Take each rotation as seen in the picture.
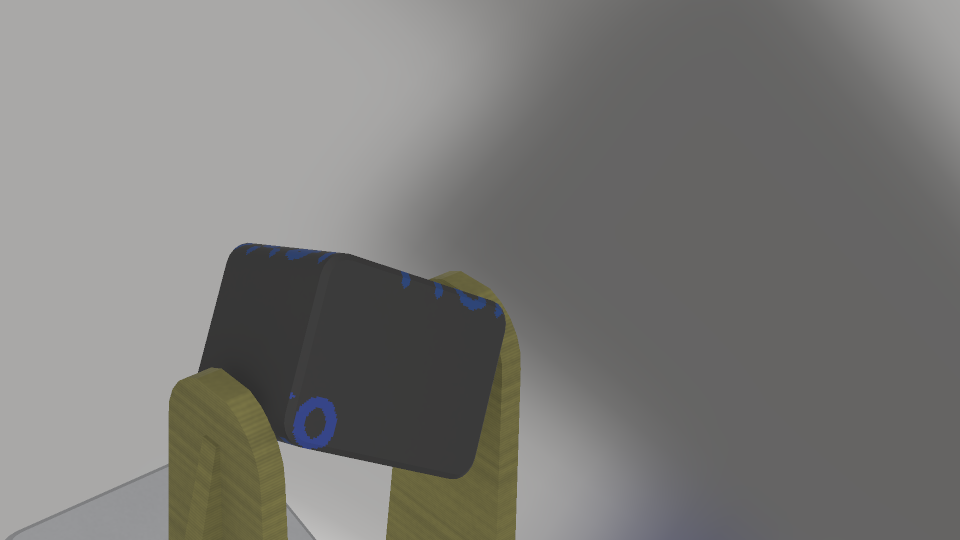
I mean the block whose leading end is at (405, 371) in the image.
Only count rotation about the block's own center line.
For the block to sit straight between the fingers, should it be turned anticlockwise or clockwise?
anticlockwise
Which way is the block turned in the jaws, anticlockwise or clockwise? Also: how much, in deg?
clockwise, 32 degrees
